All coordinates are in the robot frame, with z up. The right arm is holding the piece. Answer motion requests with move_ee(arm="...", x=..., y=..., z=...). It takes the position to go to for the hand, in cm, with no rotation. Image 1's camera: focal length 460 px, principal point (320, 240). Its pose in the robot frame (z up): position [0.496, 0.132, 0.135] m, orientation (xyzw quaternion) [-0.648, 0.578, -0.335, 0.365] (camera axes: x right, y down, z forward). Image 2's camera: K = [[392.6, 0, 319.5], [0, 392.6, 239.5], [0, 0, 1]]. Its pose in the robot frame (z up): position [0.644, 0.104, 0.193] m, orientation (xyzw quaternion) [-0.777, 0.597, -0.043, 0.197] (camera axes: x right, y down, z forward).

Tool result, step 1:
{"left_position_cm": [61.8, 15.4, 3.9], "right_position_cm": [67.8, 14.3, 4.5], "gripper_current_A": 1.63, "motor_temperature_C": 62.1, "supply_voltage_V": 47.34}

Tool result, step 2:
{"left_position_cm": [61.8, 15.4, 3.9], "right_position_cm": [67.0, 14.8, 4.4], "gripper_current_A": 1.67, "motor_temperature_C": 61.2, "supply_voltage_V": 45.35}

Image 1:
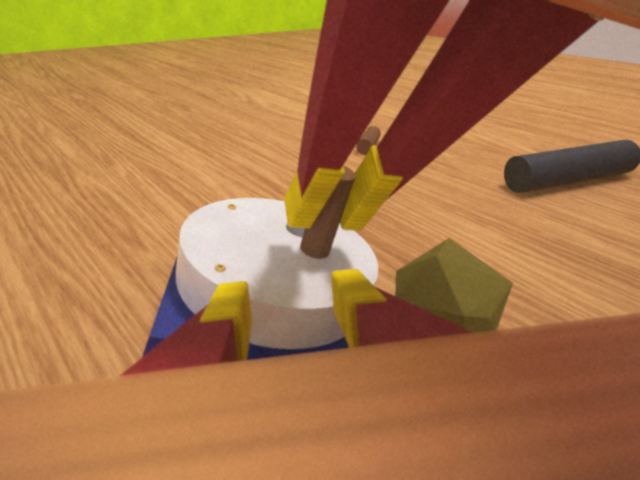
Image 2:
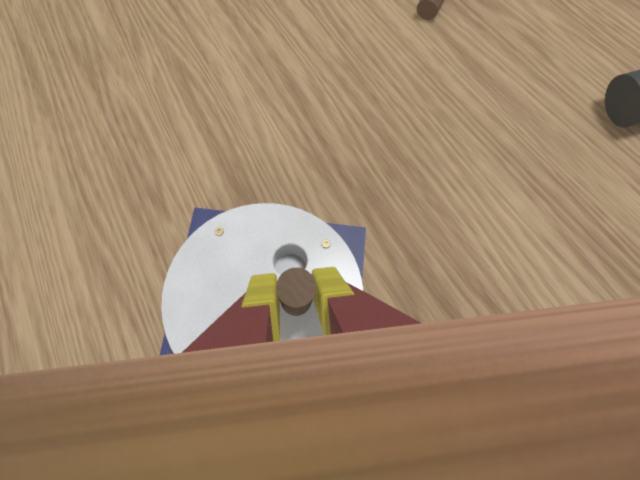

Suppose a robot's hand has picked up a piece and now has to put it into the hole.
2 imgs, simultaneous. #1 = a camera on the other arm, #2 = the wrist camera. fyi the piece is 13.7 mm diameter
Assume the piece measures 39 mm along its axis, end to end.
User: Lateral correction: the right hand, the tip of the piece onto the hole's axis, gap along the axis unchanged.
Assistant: move_ee(arm="right", x=68.7, y=15.6, z=4.5)
